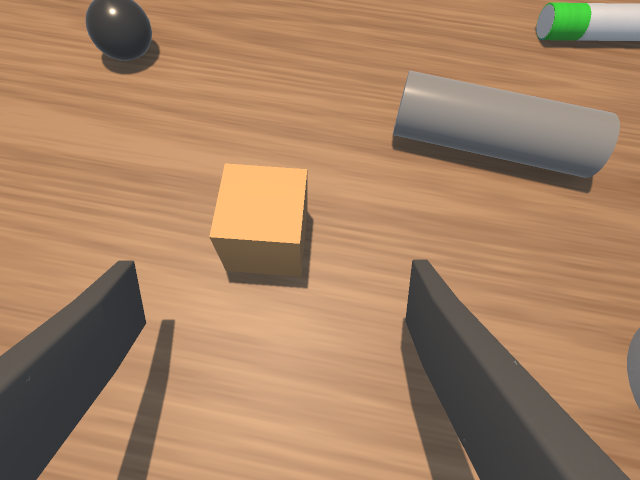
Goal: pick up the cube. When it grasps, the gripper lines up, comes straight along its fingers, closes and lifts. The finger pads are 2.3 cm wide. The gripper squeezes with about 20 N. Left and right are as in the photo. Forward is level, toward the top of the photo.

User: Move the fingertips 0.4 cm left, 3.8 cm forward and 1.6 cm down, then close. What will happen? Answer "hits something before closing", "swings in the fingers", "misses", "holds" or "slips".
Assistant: holds

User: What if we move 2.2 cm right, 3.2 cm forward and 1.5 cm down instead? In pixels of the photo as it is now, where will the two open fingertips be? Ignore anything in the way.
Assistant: (230, 226) and (448, 226)

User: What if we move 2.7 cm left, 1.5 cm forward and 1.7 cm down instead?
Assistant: (91, 267) and (322, 266)

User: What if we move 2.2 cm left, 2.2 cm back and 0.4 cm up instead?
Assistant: (39, 365) and (342, 362)

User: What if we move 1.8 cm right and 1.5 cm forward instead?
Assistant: (203, 250) and (456, 250)
